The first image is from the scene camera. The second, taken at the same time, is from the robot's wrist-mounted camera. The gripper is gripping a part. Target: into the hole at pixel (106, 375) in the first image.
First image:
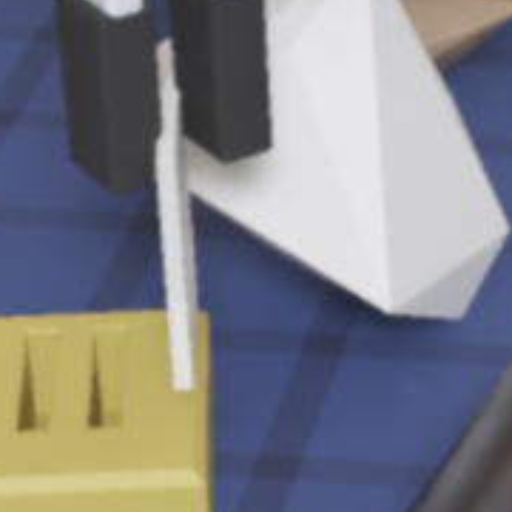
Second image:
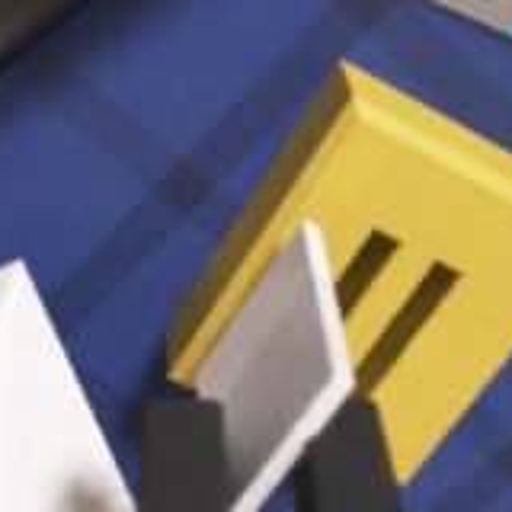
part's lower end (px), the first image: x=186, y=343
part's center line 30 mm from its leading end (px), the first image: x=169, y=132
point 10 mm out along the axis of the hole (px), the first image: x=100, y=308
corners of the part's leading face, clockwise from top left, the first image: x=180, y=299, x=196, y=298, x=192, y=389, x=175, y=390
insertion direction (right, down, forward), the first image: [0.00, 0.83, 0.55]
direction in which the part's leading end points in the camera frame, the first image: [0.00, 0.83, 0.55]
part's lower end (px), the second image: x=255, y=302
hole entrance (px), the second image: x=329, y=318
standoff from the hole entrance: 4 mm
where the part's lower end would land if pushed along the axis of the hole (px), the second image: x=254, y=285
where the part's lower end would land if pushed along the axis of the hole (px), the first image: x=188, y=369
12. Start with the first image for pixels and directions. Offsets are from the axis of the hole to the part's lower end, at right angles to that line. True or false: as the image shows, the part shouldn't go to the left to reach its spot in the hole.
False
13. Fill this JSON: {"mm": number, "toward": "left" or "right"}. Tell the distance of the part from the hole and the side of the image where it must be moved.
{"mm": 11, "toward": "left"}
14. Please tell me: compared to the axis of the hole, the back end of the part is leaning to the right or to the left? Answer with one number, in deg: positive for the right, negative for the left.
0
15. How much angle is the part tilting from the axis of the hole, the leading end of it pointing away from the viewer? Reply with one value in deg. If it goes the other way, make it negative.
0
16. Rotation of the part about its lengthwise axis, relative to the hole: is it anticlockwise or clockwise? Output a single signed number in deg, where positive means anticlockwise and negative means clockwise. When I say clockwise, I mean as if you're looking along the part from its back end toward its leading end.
-1
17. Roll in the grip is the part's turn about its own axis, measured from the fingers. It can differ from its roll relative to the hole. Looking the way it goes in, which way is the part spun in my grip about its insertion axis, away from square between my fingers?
Clockwise
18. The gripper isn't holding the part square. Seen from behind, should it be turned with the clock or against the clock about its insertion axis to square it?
It should be turned against the clock.
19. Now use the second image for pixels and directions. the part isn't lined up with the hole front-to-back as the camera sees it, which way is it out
forward, toward the camera
